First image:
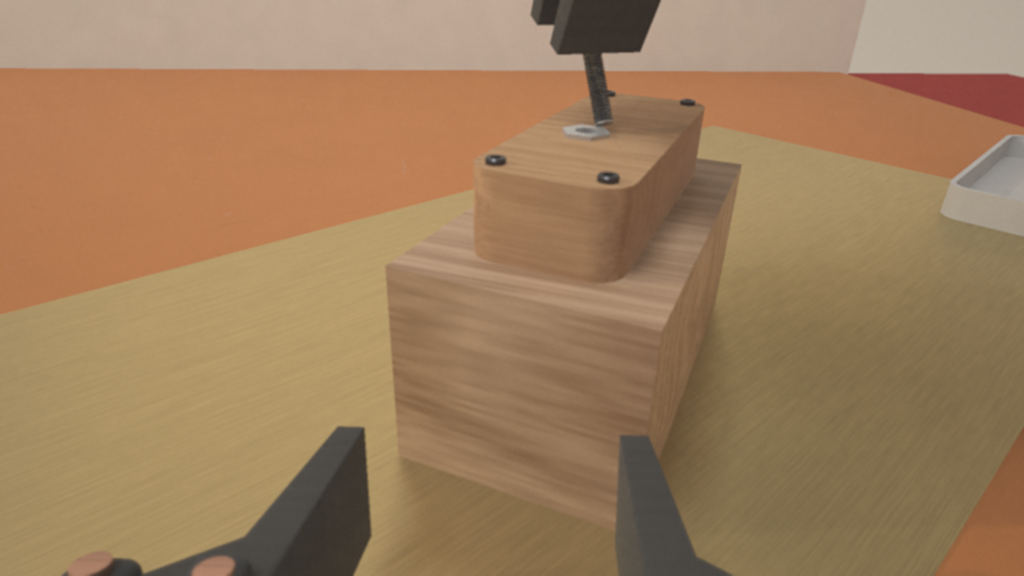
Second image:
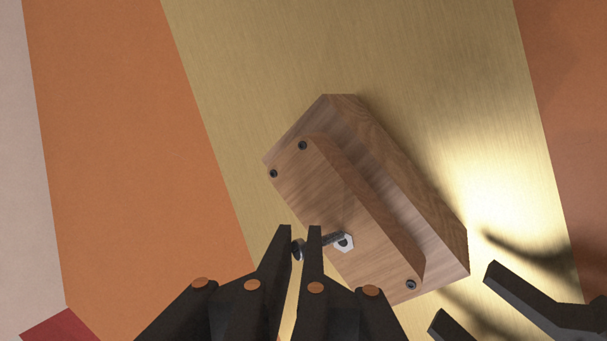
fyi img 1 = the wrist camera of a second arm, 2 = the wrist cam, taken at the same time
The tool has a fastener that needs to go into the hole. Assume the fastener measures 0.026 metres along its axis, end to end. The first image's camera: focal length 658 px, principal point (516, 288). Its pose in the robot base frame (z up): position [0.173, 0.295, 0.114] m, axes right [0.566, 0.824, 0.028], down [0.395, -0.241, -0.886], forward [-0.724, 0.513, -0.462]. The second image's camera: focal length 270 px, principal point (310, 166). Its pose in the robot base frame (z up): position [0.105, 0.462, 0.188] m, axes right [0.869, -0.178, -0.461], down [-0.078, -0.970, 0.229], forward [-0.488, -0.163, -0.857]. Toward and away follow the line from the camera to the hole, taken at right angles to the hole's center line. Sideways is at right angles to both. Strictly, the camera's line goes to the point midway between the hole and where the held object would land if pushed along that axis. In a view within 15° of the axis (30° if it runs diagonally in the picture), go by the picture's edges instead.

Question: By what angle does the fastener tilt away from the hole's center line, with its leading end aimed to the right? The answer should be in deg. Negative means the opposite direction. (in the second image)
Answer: 25.0

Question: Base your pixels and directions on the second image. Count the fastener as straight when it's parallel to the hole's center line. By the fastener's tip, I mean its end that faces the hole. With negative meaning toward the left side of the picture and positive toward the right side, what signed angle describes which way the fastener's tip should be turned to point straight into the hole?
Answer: -25.0°

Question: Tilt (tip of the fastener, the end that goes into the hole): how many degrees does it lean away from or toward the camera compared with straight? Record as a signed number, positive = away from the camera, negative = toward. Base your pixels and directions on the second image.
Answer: -16.4°

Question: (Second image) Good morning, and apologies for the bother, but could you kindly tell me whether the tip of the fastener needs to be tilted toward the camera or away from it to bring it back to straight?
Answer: Away

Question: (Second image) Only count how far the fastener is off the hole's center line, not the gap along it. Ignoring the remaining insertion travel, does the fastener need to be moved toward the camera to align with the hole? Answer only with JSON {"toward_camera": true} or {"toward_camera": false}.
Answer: {"toward_camera": false}
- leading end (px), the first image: (604, 124)
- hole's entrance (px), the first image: (586, 130)
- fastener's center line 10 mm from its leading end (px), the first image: (597, 84)
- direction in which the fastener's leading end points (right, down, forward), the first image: [0.17, 0.99, 0.00]
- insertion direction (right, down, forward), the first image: [-0.03, 0.89, 0.46]
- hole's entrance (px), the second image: (342, 241)
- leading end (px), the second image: (342, 234)
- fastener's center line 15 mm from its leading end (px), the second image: (316, 243)
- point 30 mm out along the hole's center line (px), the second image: (315, 276)
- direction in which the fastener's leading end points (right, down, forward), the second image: [0.84, -0.14, 0.53]
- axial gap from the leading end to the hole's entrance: 0.13 cm
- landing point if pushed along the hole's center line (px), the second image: (343, 233)
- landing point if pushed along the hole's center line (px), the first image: (603, 129)
